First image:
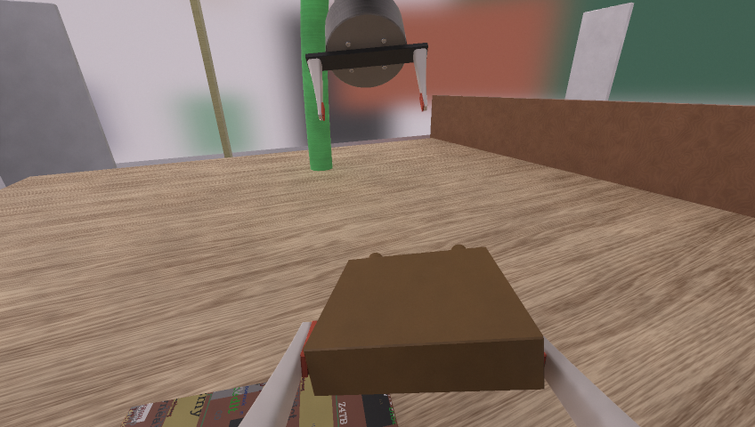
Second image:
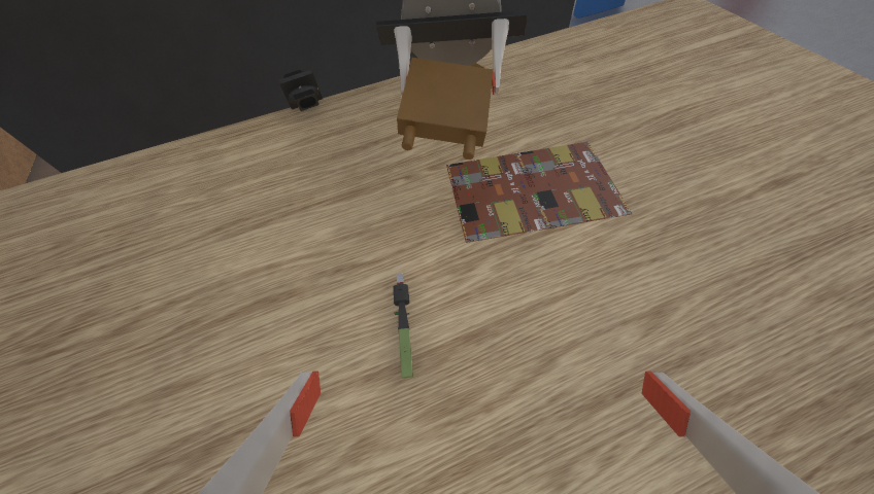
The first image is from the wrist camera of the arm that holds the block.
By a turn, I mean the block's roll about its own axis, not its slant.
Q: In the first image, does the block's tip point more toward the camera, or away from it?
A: Away
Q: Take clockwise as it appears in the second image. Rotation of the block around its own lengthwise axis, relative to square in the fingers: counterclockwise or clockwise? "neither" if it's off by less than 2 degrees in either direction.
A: Clockwise
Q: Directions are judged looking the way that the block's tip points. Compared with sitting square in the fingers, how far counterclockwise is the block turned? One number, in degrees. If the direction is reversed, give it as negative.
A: 8.6
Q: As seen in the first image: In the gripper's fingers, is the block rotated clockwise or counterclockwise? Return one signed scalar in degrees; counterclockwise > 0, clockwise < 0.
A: 8.6
